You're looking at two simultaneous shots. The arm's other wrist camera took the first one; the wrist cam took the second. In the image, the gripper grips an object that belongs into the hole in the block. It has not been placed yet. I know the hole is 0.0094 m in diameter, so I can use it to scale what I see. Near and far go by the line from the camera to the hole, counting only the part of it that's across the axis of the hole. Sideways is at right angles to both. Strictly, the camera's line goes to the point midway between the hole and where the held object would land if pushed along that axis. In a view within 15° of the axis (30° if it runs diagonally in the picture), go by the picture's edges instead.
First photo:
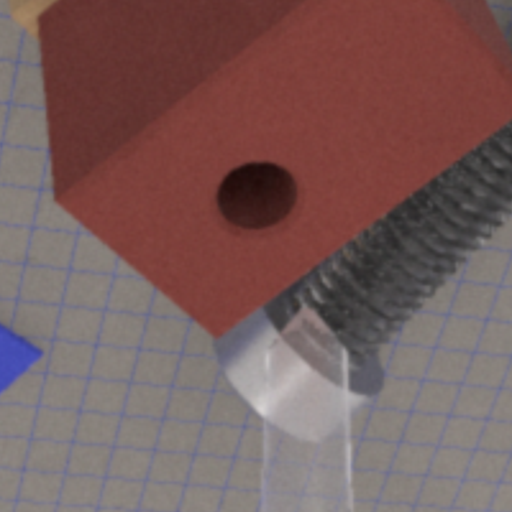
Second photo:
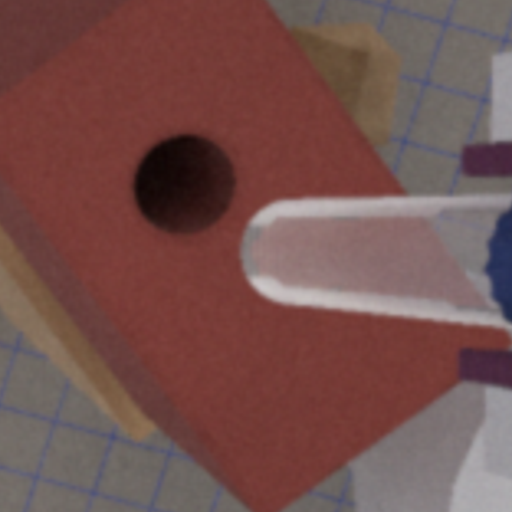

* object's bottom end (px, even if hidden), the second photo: (262, 250)
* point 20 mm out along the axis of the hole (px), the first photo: (283, 303)
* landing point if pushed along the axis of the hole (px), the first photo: (276, 197)
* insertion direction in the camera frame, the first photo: [-0.16, -0.60, 0.78]
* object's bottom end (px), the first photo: (306, 316)
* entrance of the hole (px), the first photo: (258, 199)
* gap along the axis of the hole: 23 mm
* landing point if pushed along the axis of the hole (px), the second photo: (186, 208)
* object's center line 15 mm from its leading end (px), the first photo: (306, 407)
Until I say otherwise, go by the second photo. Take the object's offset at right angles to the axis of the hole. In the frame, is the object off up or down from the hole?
down
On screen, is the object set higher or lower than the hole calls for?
lower
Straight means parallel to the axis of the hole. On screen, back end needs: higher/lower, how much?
Lower, 8°
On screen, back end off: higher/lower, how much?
Higher, 8°
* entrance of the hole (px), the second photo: (187, 186)
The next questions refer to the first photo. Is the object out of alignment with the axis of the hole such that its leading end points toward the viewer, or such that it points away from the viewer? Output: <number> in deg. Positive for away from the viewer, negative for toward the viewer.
2
